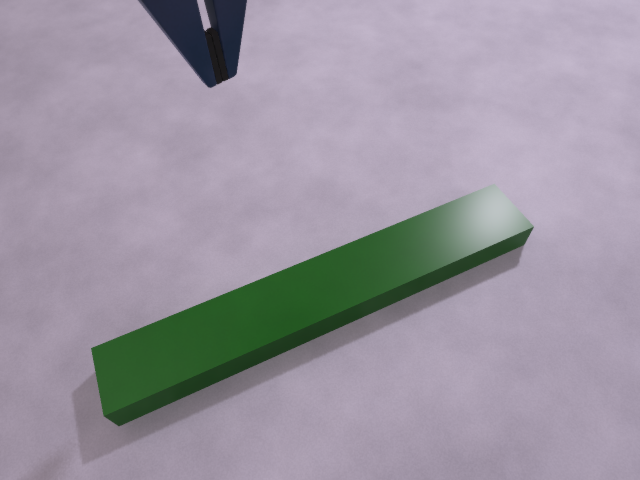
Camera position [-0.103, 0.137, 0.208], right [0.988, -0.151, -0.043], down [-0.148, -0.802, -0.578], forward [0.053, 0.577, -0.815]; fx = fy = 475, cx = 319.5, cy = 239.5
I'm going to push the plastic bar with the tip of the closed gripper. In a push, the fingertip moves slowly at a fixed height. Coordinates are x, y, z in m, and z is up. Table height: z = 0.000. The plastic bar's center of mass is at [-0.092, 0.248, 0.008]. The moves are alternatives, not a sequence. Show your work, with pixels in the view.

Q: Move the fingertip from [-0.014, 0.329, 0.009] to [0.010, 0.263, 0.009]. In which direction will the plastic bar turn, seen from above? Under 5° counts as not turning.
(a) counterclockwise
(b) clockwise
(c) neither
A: Center of mass: [326, 292]
Path: [435, 150] to [520, 234]
Looking along the push, its line passes 0.101 m left of the center of mass.
Pushing on the left turns it clockwise.
Answer: b

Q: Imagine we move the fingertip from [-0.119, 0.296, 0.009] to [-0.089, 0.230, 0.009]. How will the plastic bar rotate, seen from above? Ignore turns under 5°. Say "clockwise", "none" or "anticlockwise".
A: Center of mass: [326, 292]
Path: [261, 221] to [339, 323]
Looking along the push, its line passes 0.005 m right of the center of mass.
Pushing on the right turns it counterclockwise.
Answer: anticlockwise
